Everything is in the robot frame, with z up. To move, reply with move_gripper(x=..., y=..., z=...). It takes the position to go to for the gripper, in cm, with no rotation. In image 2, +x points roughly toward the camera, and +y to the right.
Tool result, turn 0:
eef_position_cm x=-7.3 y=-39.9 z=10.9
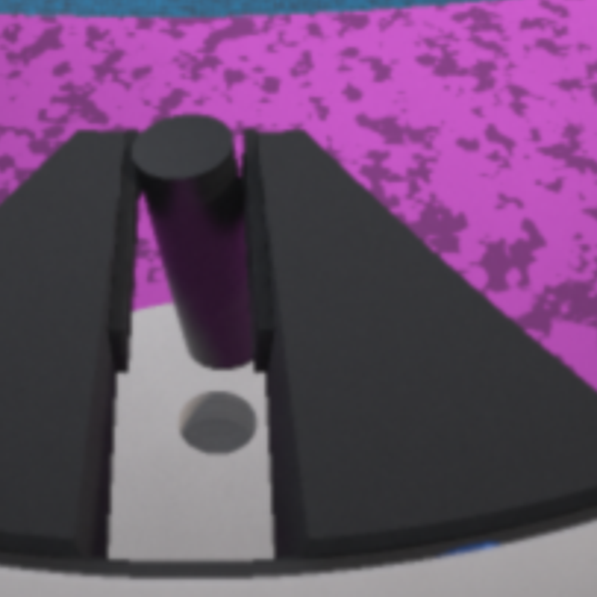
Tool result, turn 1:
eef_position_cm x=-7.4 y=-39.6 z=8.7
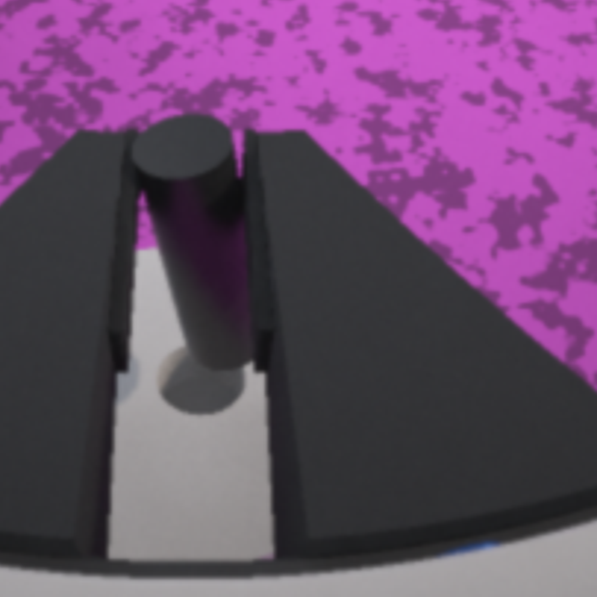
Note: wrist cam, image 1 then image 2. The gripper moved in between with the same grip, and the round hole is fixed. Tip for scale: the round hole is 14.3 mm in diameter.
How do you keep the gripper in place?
move_gripper(x=-7.4, y=-39.6, z=8.7)
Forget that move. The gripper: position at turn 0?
x=-7.3 y=-39.9 z=10.9
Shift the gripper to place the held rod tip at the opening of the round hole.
move_gripper(x=-7.4, y=-40.0, z=7.3)
